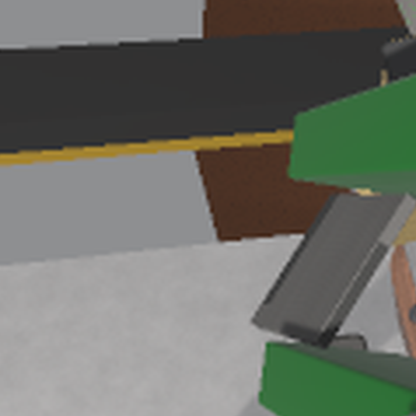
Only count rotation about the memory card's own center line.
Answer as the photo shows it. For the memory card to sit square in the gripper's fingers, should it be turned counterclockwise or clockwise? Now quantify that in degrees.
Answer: Counterclockwise, 26°
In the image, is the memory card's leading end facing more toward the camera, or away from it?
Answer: Away
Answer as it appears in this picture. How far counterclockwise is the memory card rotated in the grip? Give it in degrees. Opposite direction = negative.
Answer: -26
